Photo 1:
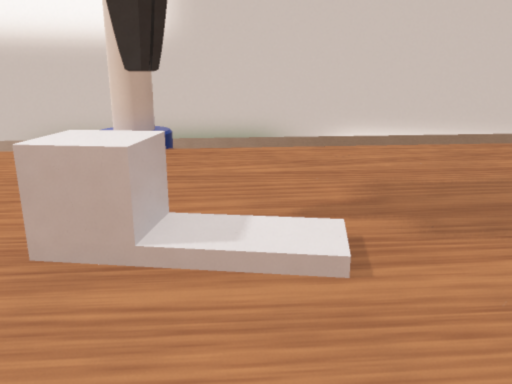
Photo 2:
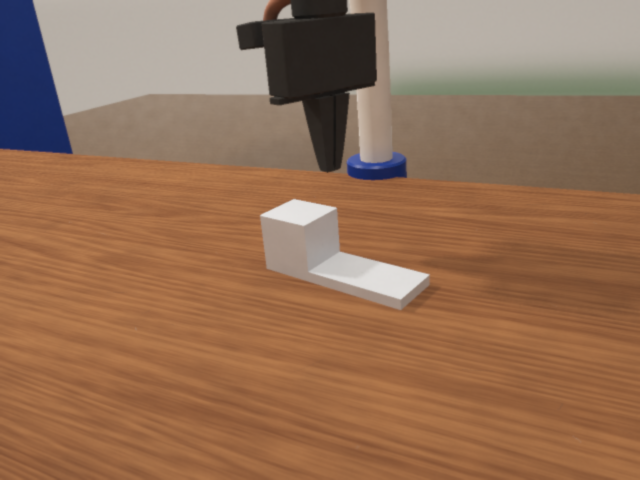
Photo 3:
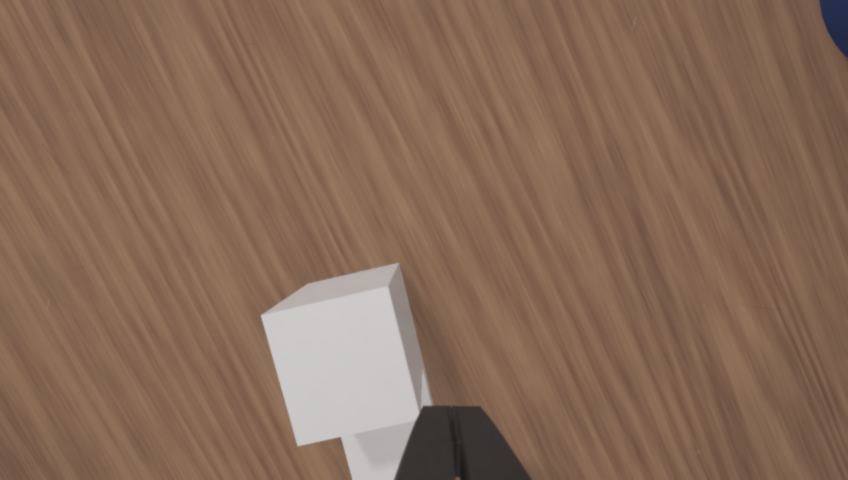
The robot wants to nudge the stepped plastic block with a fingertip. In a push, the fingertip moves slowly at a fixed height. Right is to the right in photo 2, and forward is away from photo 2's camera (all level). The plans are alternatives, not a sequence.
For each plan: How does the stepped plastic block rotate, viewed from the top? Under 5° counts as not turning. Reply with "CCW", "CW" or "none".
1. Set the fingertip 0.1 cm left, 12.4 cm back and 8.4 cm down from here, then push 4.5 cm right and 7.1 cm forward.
CCW
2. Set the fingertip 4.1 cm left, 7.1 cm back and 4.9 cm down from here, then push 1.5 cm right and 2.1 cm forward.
none
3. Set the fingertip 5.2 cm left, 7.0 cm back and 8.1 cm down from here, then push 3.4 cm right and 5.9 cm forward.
CW
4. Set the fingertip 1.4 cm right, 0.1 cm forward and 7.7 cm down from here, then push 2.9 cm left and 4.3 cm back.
CW
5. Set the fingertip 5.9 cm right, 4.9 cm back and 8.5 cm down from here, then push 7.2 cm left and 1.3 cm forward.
CW
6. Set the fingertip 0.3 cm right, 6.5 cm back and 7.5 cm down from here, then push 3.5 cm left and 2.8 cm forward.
CW
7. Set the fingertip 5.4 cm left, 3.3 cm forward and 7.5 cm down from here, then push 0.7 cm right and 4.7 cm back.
CCW
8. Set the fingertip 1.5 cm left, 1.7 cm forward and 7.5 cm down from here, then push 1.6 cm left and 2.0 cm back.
CCW
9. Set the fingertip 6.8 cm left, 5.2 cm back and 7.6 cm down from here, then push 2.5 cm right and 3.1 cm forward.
CW
